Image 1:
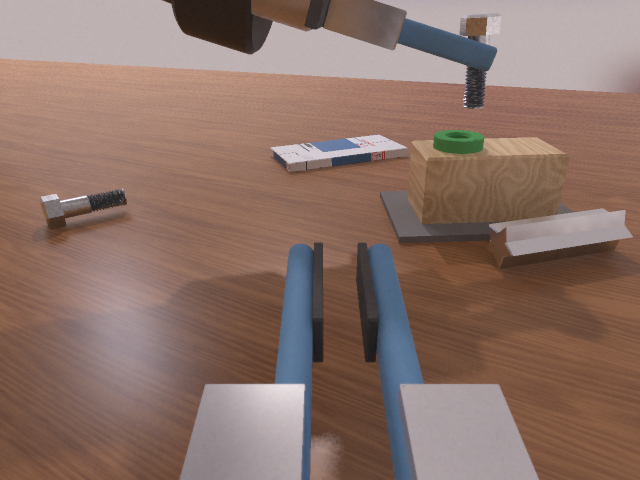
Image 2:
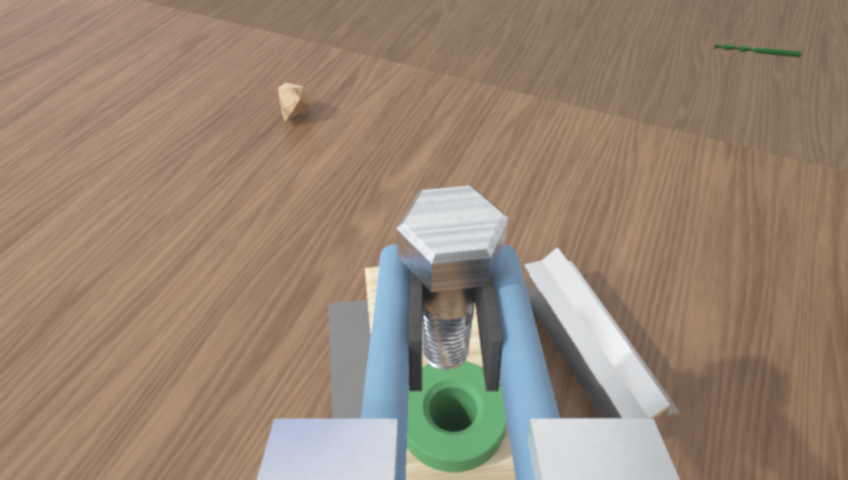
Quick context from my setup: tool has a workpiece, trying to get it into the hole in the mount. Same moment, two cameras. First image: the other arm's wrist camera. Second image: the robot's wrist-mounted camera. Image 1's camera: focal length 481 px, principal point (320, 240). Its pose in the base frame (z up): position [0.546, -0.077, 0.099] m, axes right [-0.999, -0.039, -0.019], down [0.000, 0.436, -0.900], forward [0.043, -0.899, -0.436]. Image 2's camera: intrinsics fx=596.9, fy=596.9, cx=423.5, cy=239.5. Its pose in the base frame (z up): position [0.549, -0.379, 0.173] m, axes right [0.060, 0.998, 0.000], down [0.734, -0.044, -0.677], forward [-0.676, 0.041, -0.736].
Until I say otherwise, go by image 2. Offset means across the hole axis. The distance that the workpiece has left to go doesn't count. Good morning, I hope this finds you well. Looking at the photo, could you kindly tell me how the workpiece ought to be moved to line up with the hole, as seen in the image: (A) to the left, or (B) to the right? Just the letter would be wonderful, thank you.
B

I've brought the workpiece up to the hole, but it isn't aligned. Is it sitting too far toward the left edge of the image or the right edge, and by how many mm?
The left edge, 3 mm

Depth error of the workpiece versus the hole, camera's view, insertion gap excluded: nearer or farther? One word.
farther

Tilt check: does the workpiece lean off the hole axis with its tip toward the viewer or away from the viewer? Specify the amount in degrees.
2° away

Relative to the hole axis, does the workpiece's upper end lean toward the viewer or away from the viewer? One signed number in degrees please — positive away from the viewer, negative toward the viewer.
-2

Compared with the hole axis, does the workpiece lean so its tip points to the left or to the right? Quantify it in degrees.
0°

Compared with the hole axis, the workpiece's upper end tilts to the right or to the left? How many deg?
0°
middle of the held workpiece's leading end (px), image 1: (473, 106)
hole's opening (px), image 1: (458, 135)
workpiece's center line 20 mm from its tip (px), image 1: (476, 71)
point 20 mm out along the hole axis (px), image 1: (462, 101)
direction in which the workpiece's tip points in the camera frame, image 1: [0.06, 0.90, 0.43]
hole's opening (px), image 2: (453, 406)
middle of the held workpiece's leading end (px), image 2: (445, 349)
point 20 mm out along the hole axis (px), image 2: (456, 366)
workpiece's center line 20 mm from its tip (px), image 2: (448, 305)
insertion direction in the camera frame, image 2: [0.00, 0.68, 0.74]
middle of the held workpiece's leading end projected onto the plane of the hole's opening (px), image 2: (443, 382)
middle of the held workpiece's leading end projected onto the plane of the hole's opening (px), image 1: (470, 134)
